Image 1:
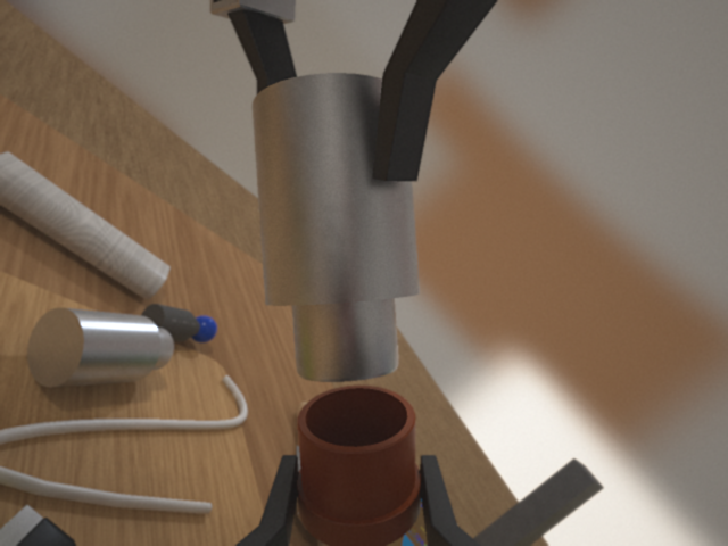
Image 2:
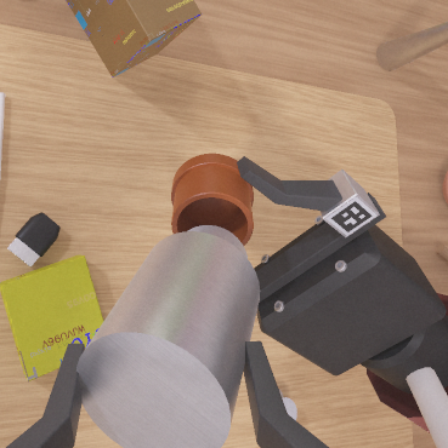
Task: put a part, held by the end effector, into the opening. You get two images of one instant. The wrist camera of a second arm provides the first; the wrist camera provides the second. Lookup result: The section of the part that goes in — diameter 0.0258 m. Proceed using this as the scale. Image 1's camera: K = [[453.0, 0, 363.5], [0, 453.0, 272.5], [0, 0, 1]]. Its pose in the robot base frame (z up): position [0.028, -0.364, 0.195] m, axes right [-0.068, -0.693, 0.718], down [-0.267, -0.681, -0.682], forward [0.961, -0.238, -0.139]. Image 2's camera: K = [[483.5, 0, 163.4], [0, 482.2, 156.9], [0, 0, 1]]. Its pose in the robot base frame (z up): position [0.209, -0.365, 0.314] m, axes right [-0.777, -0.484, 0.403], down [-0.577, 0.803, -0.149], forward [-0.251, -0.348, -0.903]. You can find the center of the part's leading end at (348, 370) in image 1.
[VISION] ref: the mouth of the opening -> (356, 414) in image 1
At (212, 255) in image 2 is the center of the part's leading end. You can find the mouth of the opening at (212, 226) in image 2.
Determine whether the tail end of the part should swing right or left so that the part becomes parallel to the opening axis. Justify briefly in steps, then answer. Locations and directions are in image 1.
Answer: Leading end at (348, 370)
50 mm back along its center line: (334, 172)
If it were straight, that would be at (339, 166)
The difference has a component of 6.2 px left
At about 4.21 px/mm, that's 6.2 / 4.21 = 1.5 mm
Its tail end leans asin(1.5 / 50) = 2° that way, so its leading end points right
Final answer: Right
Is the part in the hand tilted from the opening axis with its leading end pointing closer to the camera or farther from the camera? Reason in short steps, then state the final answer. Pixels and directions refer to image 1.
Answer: If it were straight, the part would be seen about 62° from end-on
It's seen about 78° from end-on
Its tail end leans 78 - 62 = 16° farther from the camera, so its leading end points closer to the camera
Final answer: Closer
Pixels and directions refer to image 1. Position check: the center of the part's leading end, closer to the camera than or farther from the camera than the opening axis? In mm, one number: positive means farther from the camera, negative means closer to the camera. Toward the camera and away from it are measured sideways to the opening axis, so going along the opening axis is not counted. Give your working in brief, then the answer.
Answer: Image 1: leading end at (348, 370), opening at (356, 414)
Image 2: leading end at (212, 255), opening at (212, 226)
Let g be the gap along the axis, d the offset away from image 1's camera, and s the offset to the right in image 1
s ≈ -1.7 mm
In image 1 it looks 10.7 mm out along the axis: 0.84 g + 0.54 d = 10.7
In image 2 it looks 10.3 mm out along the axis: 0.61 g - 0.54 d - 0.58 s = 10.3
Solving: g = 13.8 mm, d = -1.7 mm
Final answer: -1.7
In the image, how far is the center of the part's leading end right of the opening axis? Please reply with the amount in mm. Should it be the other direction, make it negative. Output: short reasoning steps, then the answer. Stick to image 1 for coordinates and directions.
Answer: Leading end at (348, 370), opening at (356, 414)
Gap along the axis ≈ 13.8 mm
Pushed straight in, it lands at (350, 418)
Its miss has a component of 6.4 px left
Scale that way ≈ 3.82 px/mm
Offset = 6.4 / 3.82 = 1.7 mm
Final answer: -1.7
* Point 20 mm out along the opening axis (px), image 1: (353, 344)
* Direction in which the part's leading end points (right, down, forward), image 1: [0.07, 1.00, 0.00]
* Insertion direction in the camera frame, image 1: [0.03, 0.96, 0.27]
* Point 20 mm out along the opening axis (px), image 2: (212, 262)
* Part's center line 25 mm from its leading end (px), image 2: (194, 296)
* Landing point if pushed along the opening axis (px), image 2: (212, 231)
